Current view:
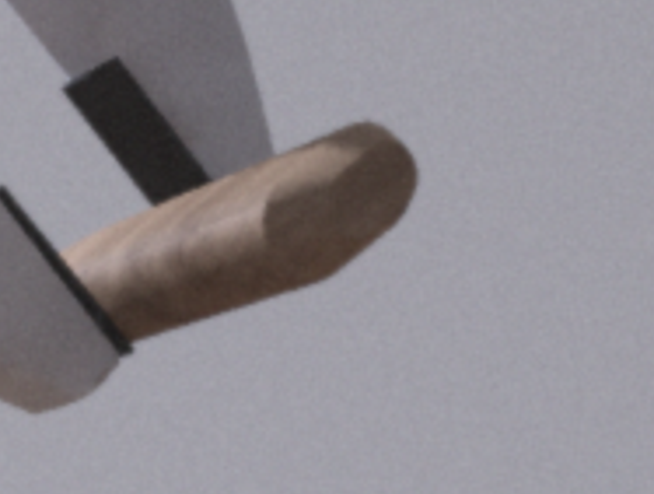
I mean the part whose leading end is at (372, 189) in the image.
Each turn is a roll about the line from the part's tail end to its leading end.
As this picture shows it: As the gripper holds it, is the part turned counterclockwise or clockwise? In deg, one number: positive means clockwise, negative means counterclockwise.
+10.2

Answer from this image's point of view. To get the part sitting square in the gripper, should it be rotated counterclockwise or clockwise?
Counterclockwise

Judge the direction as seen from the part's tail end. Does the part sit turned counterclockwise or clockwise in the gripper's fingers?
Counterclockwise

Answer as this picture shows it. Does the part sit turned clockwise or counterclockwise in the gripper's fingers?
Clockwise
